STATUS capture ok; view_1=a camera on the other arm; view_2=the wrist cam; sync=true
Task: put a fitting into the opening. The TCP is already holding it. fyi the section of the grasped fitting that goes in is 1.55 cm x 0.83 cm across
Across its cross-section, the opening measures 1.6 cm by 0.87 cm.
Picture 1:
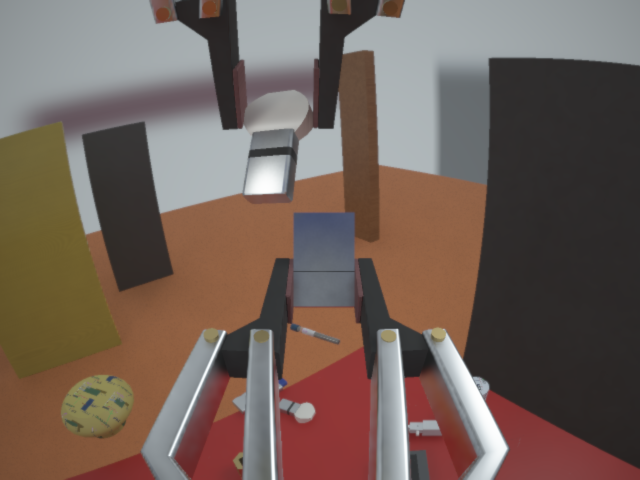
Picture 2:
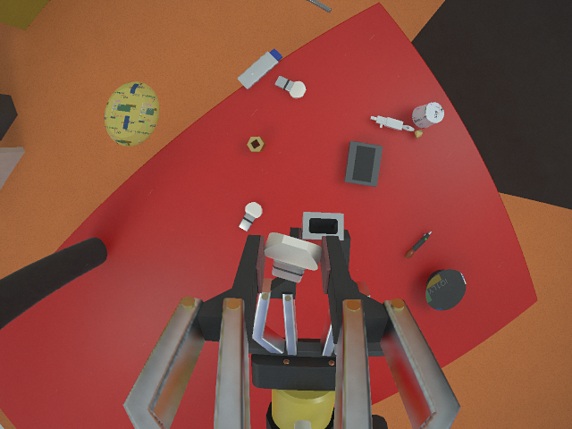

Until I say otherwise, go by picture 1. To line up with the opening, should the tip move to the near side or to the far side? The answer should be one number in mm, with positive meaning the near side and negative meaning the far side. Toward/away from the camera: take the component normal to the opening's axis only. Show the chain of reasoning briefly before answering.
Picture 1: tip at (267, 198), opening at (323, 214)
Picture 2: tip at (287, 272), opening at (323, 226)
Let g be the gap along the axis, d the offset away from picture 1's camera, and s the offset to the right in picture 1
s ≈ -20.1 mm
In picture 1 it looks 5.2 mm out along the axis: 0.99 g - 0.12 d - 0.01 s = 5.2
In picture 2 it looks -30.2 mm out along the axis: 0.24 g + 0.87 d + 0.44 s = -30.2
Solving: g = 2.0 mm, d = -25.1 mm
Answer: -25.1
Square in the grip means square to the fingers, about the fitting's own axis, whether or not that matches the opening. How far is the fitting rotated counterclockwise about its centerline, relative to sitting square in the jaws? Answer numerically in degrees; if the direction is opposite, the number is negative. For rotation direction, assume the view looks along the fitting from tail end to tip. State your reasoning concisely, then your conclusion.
Across its tip, its midline runs from (246, 199) to (288, 198)
Square in the fingers, that would run from (244, 197) to (289, 200)
So it's rolled about 16° clockwise
Answer: -16
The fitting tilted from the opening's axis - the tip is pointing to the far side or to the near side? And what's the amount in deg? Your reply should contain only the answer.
near side, 12 deg
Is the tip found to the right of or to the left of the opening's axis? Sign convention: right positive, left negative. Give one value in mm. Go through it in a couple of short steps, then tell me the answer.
Tip at (267, 198), opening at (323, 214)
Gap along the axis ≈ 2.1 mm
Pushed straight in, it lands at (267, 205)
Its miss has a component of 56.3 px left
Scale that way ≈ 2.81 px/mm
Offset = 56.3 / 2.81 = 20.0 mm
Answer: -20.0
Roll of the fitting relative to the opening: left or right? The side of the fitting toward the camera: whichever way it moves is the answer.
left
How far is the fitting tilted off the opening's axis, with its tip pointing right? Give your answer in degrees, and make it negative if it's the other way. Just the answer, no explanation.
-5
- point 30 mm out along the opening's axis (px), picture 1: (323, 142)
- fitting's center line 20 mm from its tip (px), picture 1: (274, 145)
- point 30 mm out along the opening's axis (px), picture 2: (330, 211)
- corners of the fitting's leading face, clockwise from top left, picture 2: (276, 261), (303, 269), (299, 283), (272, 275)
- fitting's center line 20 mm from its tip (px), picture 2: (290, 260)
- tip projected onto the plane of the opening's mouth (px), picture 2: (287, 272)
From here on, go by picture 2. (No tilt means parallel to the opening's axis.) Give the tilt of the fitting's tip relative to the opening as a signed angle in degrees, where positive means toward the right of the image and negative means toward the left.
-5°
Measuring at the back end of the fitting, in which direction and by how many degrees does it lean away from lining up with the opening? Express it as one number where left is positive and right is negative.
-5°
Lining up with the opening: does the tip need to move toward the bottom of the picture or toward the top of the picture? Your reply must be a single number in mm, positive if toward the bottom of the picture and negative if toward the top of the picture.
-25.6
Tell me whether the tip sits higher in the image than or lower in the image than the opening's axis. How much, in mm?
lower, 25.6 mm
